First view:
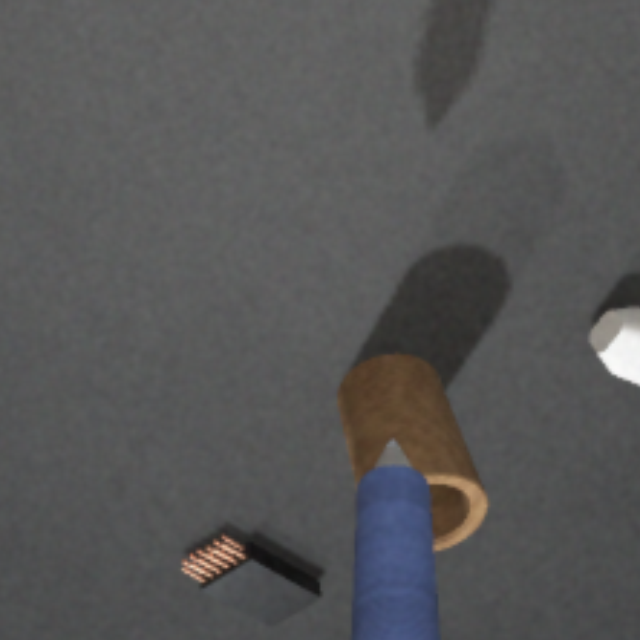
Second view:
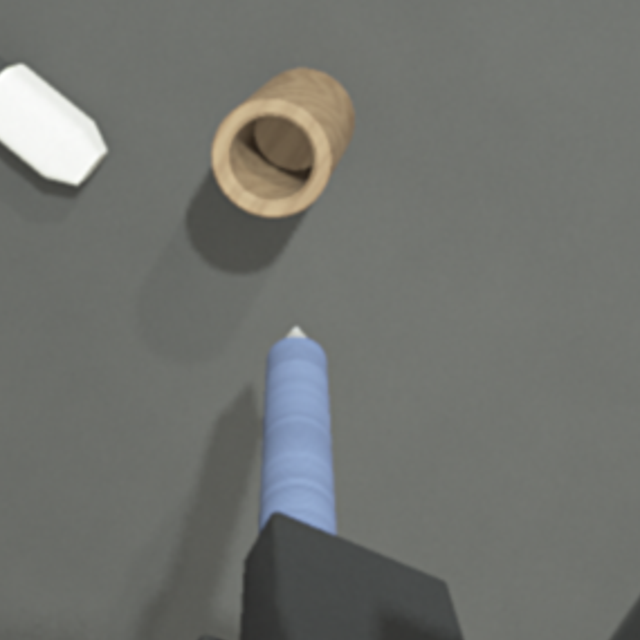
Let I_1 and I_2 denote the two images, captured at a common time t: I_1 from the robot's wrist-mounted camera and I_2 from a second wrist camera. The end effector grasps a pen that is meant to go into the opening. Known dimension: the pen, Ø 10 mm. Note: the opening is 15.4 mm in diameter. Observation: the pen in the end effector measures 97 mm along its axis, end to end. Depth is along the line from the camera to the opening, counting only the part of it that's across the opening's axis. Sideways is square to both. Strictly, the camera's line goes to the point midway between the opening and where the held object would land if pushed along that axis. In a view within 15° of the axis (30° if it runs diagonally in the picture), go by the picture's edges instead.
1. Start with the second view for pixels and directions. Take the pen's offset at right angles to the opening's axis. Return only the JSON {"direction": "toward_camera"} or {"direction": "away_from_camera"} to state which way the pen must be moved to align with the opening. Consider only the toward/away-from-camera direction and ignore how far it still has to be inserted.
{"direction": "toward_camera"}

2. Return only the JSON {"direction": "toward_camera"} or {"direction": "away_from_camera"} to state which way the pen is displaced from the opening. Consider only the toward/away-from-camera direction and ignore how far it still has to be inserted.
{"direction": "away_from_camera"}

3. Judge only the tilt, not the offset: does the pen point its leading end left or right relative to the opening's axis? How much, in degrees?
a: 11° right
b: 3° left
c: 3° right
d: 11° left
d
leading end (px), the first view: (392, 441)
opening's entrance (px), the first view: (428, 516)
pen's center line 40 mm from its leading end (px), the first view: (395, 634)
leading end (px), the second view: (296, 330)
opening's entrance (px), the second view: (270, 159)
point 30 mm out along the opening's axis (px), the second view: (233, 202)
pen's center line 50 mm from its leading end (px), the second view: (297, 503)
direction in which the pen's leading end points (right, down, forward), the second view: [-0.02, -0.30, 0.96]
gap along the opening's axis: 8.7 mm
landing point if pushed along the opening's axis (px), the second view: (303, 312)
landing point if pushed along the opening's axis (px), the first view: (382, 407)
